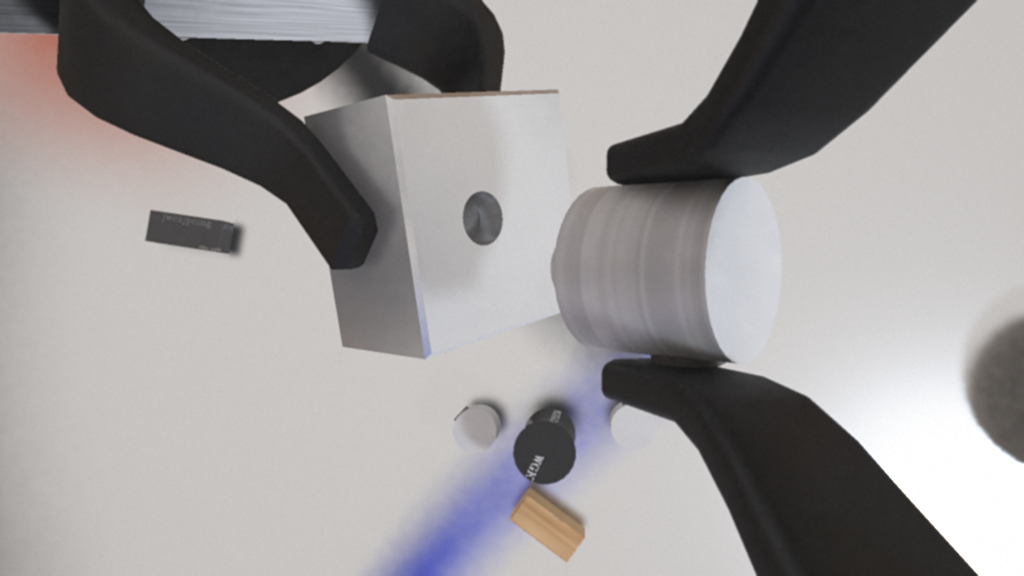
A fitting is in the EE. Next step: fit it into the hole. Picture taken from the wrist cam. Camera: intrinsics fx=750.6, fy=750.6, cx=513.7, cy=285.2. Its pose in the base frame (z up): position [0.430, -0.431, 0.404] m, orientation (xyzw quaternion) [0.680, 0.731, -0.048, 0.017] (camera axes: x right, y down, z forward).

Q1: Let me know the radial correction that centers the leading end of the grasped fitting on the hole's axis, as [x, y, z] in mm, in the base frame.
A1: [-8.6, 3.1, -3.7]
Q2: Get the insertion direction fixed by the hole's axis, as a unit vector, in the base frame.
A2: [0.00, -0.77, -0.64]
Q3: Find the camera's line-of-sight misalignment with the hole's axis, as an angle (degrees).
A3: 42.7
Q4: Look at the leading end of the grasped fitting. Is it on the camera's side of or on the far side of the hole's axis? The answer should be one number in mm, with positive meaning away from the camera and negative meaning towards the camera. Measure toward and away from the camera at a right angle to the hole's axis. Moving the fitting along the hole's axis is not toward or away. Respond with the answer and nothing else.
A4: -5.9
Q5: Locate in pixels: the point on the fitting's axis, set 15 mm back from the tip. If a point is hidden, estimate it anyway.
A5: (662, 269)
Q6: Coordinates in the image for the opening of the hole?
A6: (483, 218)
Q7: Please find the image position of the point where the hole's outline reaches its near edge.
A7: (462, 218)
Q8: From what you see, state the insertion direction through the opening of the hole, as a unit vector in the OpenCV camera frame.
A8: [-0.71, -0.02, 0.71]
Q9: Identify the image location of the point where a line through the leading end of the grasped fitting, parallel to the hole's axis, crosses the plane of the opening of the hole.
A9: (457, 266)
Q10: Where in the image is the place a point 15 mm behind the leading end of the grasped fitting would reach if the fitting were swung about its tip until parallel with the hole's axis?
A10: (657, 268)
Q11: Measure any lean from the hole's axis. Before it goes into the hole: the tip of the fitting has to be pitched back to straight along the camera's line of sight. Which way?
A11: Away from the lens
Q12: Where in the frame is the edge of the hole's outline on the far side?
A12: (502, 218)
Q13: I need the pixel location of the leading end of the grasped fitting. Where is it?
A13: (567, 267)
